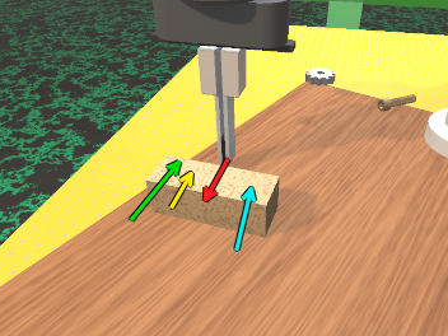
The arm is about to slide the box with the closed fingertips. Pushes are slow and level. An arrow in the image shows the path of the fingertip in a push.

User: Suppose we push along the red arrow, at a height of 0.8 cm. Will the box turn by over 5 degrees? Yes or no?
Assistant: Yes
